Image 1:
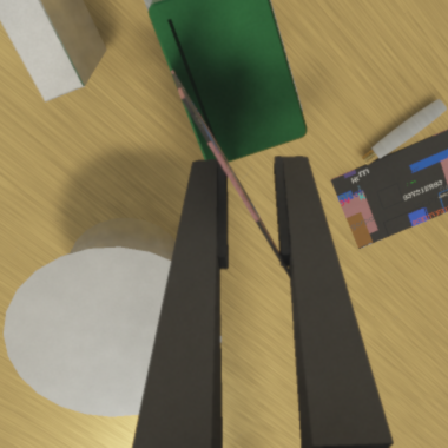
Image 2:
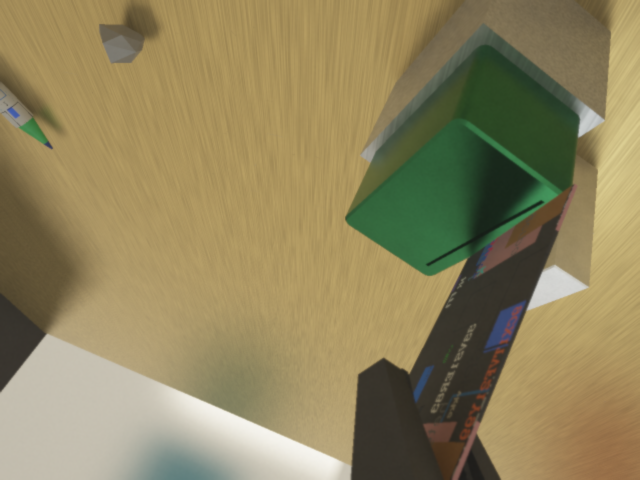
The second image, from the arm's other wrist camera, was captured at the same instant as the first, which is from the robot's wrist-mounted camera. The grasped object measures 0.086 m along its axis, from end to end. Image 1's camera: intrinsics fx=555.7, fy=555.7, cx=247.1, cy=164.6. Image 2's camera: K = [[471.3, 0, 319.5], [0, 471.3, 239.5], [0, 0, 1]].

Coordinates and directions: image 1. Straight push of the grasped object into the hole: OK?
No. Swing the grasped object's tail end 4° left and 10° farther from the camera, pivoting on its tip. Twist it 11° clockwise, as seen from its tail end. Move the grasped object 4 mm left and 16 mm closer to the camera. Then push it straight in.
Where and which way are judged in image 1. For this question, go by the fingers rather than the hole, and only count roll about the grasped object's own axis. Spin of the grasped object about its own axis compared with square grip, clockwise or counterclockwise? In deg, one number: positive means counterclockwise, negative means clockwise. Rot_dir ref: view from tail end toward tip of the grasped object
27
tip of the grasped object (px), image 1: (209, 132)
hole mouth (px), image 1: (195, 89)
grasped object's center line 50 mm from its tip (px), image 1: (225, 163)
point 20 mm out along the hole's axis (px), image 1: (196, 106)
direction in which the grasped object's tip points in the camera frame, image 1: [-0.16, -0.23, 0.96]
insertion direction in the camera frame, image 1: [-0.10, -0.40, 0.91]
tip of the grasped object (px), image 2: (513, 227)
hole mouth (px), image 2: (476, 237)
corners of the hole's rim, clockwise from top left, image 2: (426, 263), (538, 201), (542, 203), (429, 265)
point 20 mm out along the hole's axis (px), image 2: (464, 286)
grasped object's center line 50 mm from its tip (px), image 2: (446, 371)
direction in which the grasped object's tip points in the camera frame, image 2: [0.52, -0.74, 0.43]
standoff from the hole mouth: 4 mm
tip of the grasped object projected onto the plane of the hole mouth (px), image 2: (515, 217)
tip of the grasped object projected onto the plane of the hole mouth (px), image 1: (208, 129)
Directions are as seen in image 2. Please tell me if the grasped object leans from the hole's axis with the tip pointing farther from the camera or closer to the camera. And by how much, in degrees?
closer, 3°
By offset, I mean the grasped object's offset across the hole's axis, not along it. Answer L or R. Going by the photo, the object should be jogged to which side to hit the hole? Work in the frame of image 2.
L
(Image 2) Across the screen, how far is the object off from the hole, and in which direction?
10 mm to the right
